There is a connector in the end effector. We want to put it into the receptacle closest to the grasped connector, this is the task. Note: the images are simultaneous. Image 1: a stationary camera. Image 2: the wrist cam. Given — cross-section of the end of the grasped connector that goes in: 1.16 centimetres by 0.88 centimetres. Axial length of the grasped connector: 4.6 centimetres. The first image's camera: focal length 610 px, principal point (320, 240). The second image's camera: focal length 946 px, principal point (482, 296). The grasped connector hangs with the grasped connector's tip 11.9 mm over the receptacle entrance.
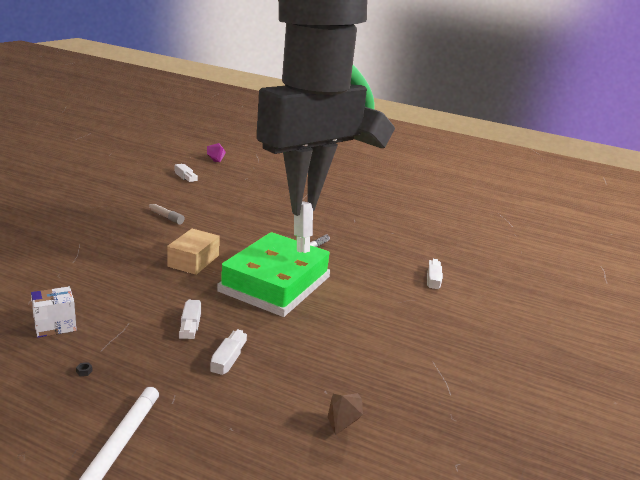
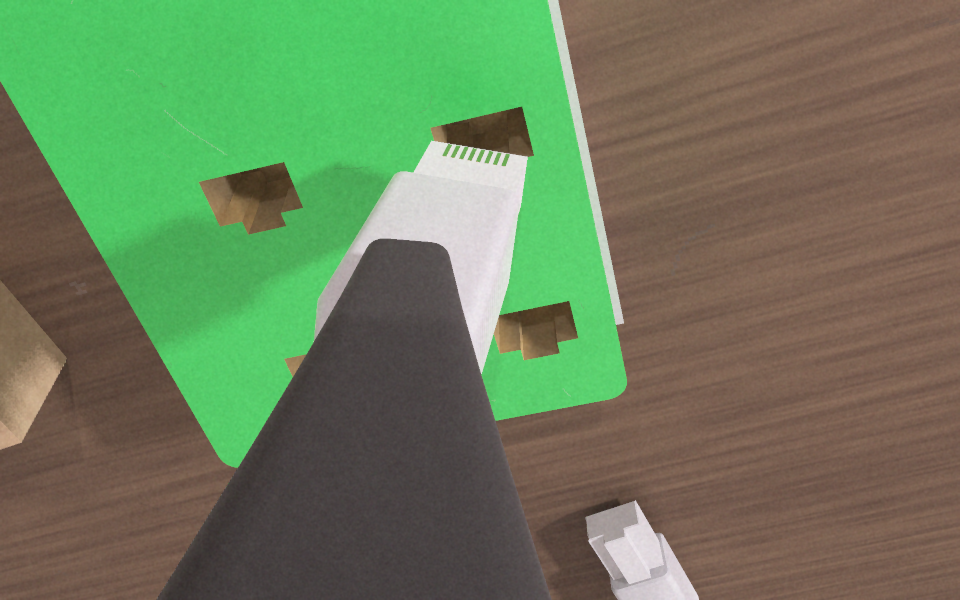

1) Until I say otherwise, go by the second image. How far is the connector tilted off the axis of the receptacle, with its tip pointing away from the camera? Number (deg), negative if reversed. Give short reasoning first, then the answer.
Tip at (477, 173)
10 mm back along its center line: (461, 209)
If it were straight, that would be at (477, 215)
The difference has a component of 5.3 px towards the camera
At about 7.73 px/mm, that's 5.3 / 7.73 = 0.7 mm
Its tail end leans asin(0.7 / 10) = 4° that way, so its tip points away from the camera
So: 4
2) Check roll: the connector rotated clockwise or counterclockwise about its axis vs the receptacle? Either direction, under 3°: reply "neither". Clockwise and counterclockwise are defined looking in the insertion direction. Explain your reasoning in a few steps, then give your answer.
Across its tip, its midline runs from (430, 165) to (524, 181)
Matched to the receptacle, that would run from (431, 180) to (523, 165)
So it's rolled about 20° clockwise
So: clockwise
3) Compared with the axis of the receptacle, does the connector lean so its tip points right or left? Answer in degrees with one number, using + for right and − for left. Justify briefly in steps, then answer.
Tip at (477, 173)
10 mm back along its center line: (461, 209)
If it were straight, that would be at (477, 215)
The difference has a component of 16.1 px left
At about 8.95 px/mm, that's 16.1 / 8.95 = 1.8 mm
Its tail end leans asin(1.8 / 10) = 10° that way, so its tip points right
So: 10
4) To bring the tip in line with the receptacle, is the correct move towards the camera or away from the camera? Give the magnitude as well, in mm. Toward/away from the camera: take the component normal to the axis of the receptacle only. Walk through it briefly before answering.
The second image: tip at (477, 173), receptacle at (482, 141)
The first image: tip at (303, 250), receptacle at (301, 262)
Let g be the gap along the axis, d the offset away from the second image's camera, and s the offset to the right in the second image
s ≈ -0.8 mm
In the second image it looks 3.7 mm out along the axis: 0.45 g + 0.89 d + 0.01 s = 3.7
In the first image it looks 11.4 mm out along the axis: 0.88 g - 0.37 d - 0.3 s = 11.4
Solving: g = 11.9 mm, d = -1.9 mm
So: 1.9 mm away
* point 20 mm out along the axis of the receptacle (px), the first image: (303, 244)
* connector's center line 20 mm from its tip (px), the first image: (303, 230)
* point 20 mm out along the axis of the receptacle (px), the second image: (483, 220)
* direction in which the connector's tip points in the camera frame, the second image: [0.17, -0.52, 0.84]
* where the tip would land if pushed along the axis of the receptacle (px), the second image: (476, 129)
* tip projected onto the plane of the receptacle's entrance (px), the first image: (301, 262)
